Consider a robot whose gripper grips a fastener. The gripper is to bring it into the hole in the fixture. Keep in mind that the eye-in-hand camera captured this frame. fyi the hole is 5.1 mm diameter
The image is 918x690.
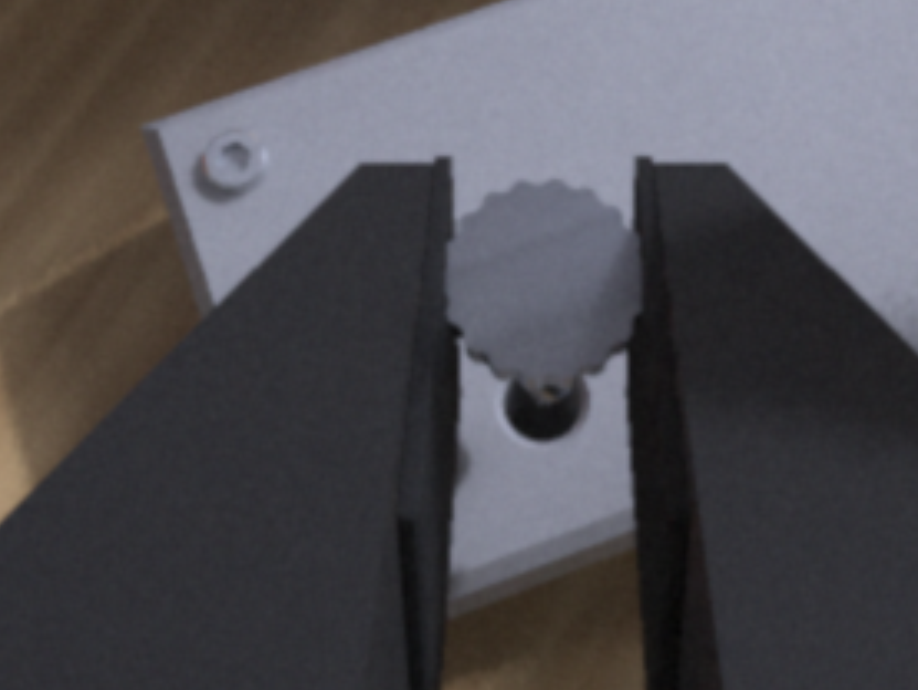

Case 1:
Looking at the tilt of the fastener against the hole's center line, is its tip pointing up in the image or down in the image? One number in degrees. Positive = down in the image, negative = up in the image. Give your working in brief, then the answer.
Tip at (544, 371)
20 mm back along its center line: (544, 285)
If it were straight, that would be at (544, 285)
The difference has a component of 0.5 px up in the image
At about 20.58 px/mm, that's 0.5 / 20.58 = 0.0 mm
Its top leans asin(0.0 / 20) = 0° that way
Final answer: 0

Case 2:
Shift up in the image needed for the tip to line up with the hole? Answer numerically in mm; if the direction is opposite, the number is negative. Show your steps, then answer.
Tip at (544, 371), hole at (542, 401)
Gap along the axis ≈ 7.2 mm
Pushed straight in, it lands at (543, 393)
Its miss has a component of 7.8 px up in the image
Scale that way ≈ 15.48 px/mm
Offset = 7.8 / 15.48 = 0.5 mm
Final answer: -0.5

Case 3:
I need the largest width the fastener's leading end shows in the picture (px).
67 px

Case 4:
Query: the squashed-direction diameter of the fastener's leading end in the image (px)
65 px

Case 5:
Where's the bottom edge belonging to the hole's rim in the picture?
(542, 441)

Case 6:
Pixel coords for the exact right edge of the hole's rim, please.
(582, 401)

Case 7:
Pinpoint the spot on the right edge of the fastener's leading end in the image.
(577, 371)

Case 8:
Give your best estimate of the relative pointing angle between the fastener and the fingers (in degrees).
52°
